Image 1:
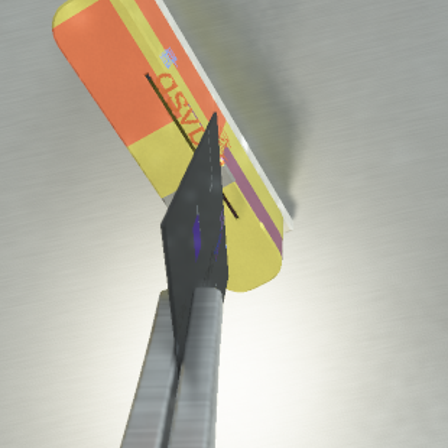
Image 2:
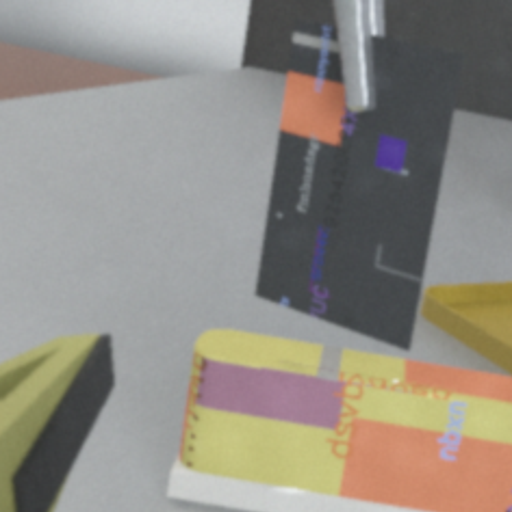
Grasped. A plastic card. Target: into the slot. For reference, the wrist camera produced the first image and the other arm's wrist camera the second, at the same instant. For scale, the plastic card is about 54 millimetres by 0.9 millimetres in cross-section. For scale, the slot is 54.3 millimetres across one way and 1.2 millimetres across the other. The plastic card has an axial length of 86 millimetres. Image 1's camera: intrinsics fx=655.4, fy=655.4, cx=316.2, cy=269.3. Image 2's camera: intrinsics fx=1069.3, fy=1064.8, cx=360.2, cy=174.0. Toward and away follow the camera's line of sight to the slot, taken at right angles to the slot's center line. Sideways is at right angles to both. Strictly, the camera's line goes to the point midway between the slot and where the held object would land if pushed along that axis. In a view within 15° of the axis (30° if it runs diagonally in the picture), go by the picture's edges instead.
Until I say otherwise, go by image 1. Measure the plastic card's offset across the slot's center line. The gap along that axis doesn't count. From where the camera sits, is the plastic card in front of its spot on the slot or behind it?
behind

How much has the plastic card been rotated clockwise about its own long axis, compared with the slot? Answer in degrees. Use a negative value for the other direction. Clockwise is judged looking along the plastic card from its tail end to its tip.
+28

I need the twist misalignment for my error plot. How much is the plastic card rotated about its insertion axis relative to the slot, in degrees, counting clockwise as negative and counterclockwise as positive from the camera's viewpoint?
-28°
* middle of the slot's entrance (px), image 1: x=194, y=150
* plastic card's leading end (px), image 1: x=221, y=198
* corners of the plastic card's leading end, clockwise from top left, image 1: x=214, y=116, x=217, y=116, x=228, y=272, x=225, y=272
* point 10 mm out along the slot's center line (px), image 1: x=189, y=159
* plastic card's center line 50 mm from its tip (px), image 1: x=201, y=270
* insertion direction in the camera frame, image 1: [-0.03, -0.45, 0.89]
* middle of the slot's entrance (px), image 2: x=368, y=375
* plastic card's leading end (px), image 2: x=329, y=322
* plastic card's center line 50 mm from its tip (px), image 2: x=356, y=159
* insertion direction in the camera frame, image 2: [-0.16, 0.96, 0.21]
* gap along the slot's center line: 15.8 mm
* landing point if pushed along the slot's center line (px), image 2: x=321, y=371
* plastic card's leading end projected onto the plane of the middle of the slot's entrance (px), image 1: x=226, y=182
